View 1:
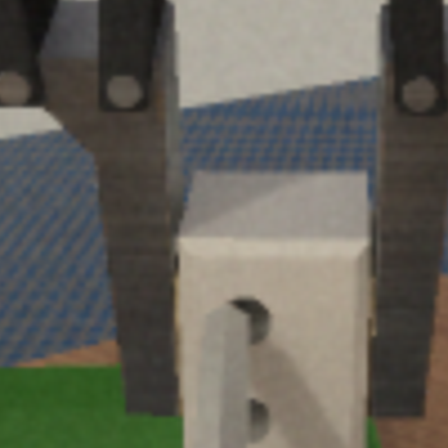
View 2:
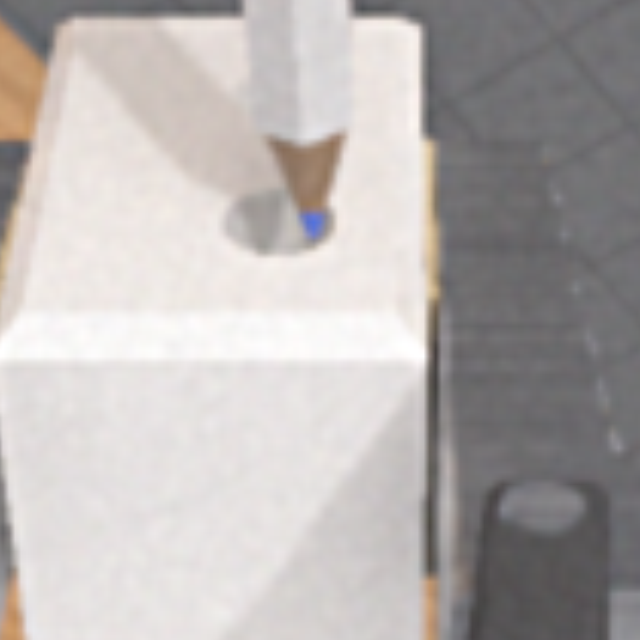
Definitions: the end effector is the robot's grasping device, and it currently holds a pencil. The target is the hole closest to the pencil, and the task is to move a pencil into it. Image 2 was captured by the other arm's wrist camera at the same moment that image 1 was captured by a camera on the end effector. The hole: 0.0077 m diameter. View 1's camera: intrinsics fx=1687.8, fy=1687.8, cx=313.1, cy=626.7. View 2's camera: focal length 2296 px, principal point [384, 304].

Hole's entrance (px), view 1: [245, 322]
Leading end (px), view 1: [228, 304]
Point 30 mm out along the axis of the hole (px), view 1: [234, 402]
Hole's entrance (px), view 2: [279, 222]
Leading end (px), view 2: [313, 234]
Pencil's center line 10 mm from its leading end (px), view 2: [304, 107]
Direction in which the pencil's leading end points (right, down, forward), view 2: [0.04, 0.79, 0.62]
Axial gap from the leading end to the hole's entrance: 1.4 mm
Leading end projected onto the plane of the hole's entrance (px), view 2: [314, 251]
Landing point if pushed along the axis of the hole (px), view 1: [228, 300]

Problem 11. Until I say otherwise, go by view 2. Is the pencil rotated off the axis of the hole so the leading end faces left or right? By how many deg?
2° right

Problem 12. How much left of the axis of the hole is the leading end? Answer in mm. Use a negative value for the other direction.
-2.3

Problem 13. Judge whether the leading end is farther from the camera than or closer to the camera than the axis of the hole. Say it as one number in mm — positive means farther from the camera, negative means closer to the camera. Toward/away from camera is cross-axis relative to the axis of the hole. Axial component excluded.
-3.4

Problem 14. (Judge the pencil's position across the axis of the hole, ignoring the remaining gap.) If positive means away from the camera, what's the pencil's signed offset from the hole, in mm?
-3.4 mm

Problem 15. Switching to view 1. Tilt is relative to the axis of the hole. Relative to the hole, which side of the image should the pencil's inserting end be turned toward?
Right

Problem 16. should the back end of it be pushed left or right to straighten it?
left
